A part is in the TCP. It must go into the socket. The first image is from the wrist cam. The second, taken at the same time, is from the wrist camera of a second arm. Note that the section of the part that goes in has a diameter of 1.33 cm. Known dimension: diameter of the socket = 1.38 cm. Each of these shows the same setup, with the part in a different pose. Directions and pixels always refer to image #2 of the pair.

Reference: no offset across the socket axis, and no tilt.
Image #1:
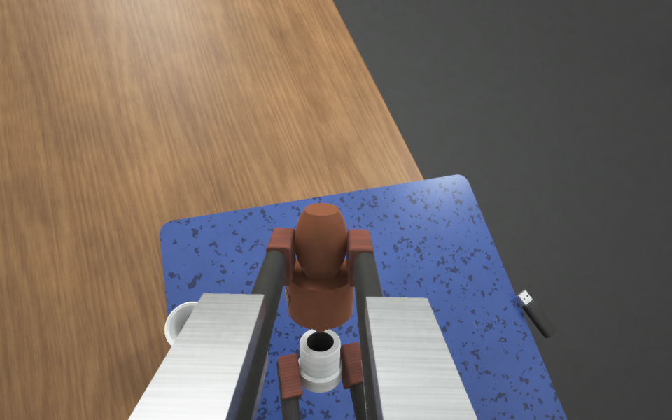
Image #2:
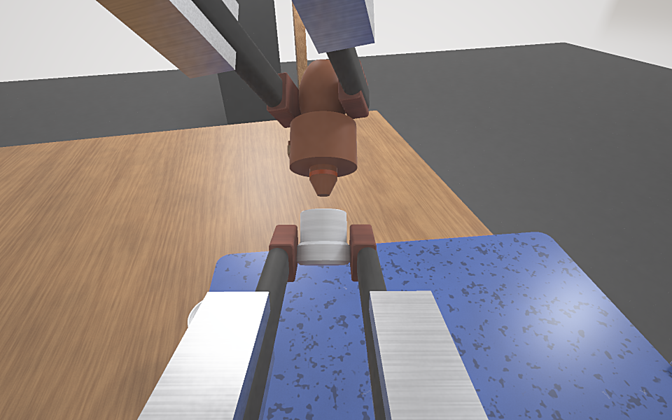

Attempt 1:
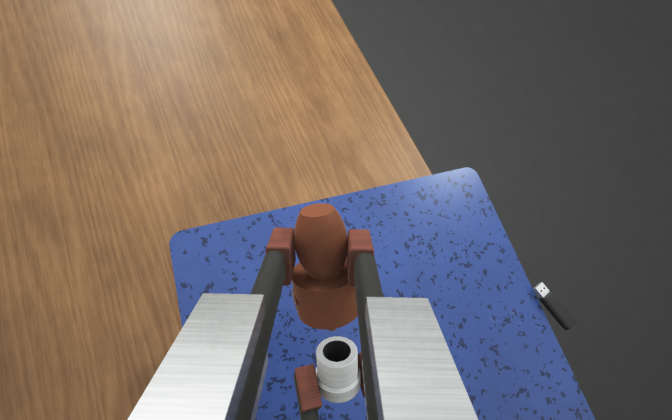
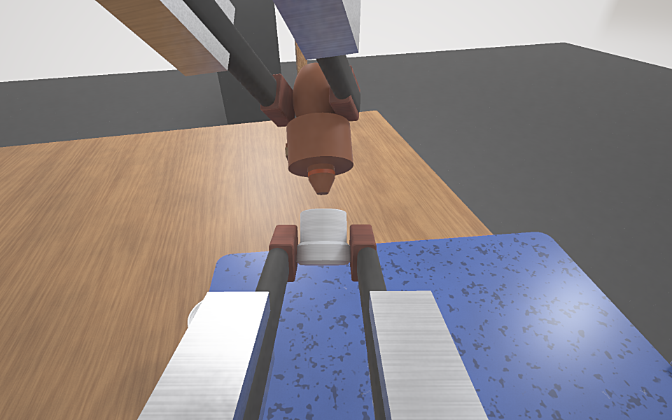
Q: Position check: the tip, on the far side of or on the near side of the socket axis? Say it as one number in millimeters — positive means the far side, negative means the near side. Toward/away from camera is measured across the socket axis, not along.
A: 5.9

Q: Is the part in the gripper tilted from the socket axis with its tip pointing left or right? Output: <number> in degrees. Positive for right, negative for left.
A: 3.6

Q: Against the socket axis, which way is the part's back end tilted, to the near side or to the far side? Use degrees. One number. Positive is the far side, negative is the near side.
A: 0.3

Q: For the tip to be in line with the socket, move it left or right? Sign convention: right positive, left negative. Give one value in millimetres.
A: 0.4
